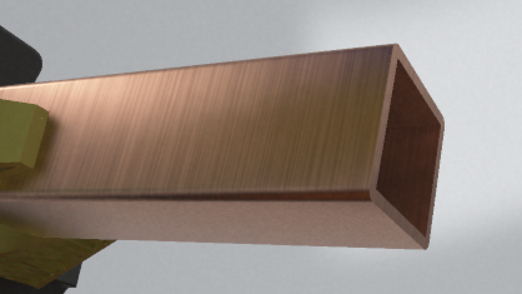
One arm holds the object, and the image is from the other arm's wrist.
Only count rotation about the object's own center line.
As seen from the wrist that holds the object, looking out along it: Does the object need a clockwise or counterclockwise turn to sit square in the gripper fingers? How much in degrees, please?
counterclockwise, 1 degree
